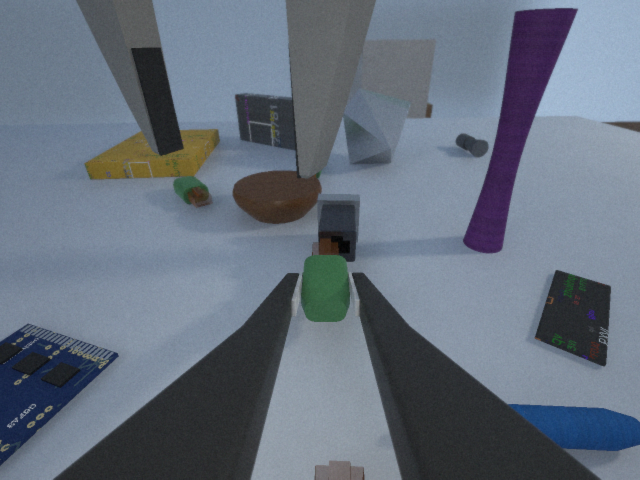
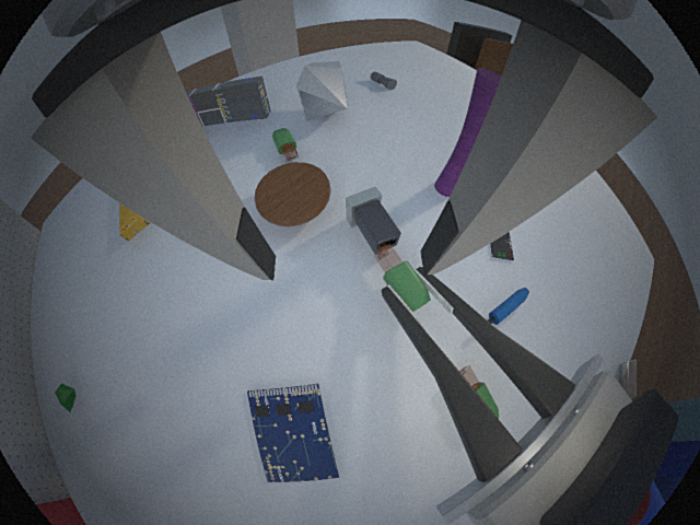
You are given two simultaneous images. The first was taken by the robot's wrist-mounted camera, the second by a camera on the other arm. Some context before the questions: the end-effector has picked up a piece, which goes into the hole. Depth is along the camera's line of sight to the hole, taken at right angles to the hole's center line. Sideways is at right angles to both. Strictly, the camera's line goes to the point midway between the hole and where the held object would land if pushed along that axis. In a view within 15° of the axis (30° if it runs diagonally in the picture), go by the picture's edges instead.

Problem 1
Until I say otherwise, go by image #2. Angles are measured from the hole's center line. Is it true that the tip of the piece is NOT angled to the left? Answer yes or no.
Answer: no
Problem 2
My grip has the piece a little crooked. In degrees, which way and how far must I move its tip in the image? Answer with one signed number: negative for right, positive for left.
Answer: -3.0°
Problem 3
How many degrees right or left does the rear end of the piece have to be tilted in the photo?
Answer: 3.0° left.
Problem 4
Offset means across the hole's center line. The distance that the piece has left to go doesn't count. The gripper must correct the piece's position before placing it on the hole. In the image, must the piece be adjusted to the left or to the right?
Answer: To the right
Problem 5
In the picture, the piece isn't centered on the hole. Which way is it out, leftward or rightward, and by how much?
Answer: Leftward, 5.1 mm
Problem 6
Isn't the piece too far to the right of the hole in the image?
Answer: No
